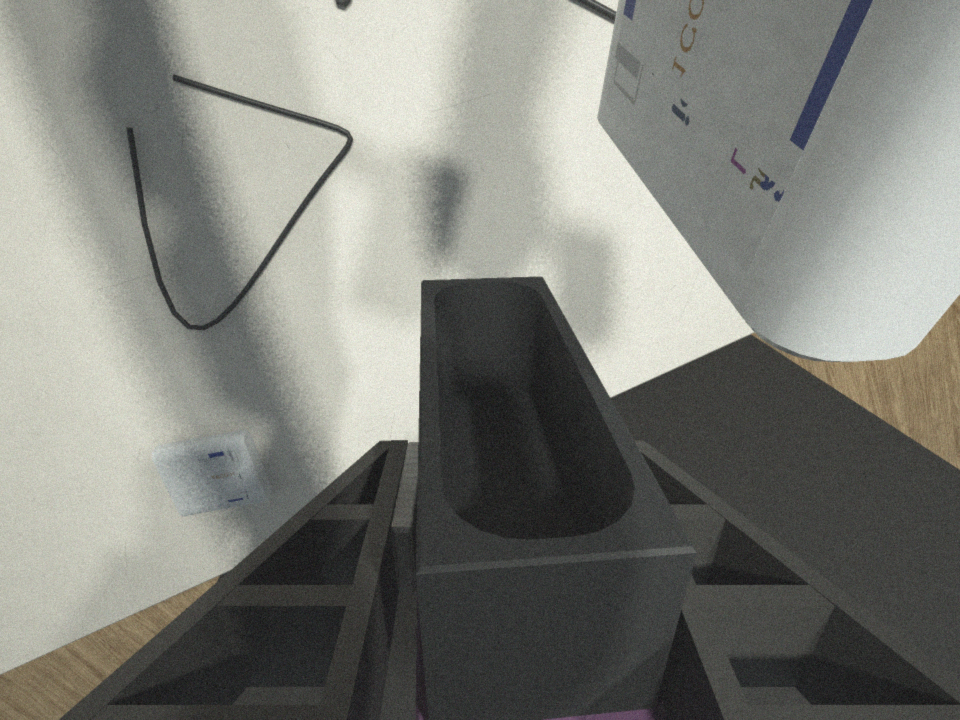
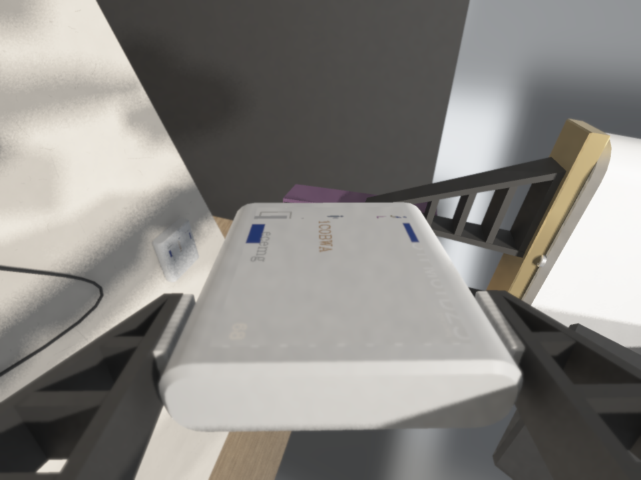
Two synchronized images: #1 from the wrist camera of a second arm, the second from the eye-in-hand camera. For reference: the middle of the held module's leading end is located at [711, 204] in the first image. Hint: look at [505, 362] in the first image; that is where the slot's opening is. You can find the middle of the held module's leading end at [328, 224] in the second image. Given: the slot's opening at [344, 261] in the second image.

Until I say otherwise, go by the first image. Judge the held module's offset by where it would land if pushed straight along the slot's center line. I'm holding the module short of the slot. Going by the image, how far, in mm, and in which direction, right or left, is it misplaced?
24.0 mm, right
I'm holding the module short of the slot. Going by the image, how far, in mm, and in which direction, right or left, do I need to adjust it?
24.0 mm, left
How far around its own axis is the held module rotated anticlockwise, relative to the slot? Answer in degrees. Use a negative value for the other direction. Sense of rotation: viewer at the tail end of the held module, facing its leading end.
2.2
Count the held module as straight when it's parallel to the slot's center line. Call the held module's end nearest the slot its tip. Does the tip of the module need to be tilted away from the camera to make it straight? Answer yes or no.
no
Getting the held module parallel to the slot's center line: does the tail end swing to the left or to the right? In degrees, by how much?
Left, 5.9°
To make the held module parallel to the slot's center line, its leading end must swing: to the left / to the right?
Right
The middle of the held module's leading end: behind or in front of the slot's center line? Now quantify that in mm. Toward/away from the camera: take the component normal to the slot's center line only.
Behind, 11.4 mm
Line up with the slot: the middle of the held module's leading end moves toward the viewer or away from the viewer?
Toward
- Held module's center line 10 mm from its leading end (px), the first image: [740, 123]
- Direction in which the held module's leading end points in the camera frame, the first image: [-0.04, 0.72, 0.70]
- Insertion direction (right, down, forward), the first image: [0.00, 0.88, 0.48]
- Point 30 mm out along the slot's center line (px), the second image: [326, 307]
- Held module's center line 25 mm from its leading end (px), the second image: [331, 266]
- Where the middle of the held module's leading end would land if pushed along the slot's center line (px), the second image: [341, 201]
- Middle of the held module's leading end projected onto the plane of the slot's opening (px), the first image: [683, 343]
